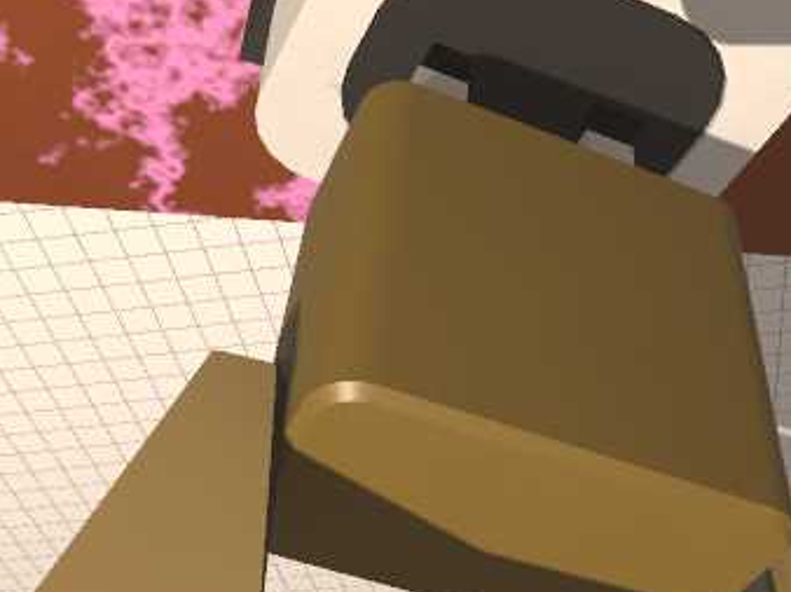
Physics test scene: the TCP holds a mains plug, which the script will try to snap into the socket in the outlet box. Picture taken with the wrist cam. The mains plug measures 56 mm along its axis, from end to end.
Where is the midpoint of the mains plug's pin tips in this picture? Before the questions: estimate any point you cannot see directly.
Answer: [521, 116]
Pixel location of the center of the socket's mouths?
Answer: [534, 98]
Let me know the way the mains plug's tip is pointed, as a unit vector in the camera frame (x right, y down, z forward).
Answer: [0.03, -0.61, 0.79]
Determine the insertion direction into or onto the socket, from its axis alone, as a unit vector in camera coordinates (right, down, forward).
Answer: [-0.04, -0.64, 0.77]
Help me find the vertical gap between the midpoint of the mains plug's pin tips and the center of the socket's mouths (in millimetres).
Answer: 3.1 mm
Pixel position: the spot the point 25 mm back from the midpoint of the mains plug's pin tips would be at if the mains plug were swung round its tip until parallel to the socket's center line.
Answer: [536, 274]
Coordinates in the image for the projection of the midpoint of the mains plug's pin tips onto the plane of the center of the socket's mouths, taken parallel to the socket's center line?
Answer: [519, 99]
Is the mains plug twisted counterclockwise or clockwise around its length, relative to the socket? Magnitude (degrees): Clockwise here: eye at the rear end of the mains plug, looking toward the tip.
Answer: counterclockwise, 2°
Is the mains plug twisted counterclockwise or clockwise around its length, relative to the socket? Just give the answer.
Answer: counterclockwise
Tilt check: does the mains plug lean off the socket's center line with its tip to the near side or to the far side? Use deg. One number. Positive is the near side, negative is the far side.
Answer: -3
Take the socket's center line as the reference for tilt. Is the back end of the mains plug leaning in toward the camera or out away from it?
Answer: toward
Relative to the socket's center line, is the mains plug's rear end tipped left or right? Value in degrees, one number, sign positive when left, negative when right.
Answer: 4
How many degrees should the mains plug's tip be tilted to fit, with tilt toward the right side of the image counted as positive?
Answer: -4°
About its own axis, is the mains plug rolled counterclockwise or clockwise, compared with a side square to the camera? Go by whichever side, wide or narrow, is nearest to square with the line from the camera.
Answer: clockwise
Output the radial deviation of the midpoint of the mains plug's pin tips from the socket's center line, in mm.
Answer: 1.8 mm
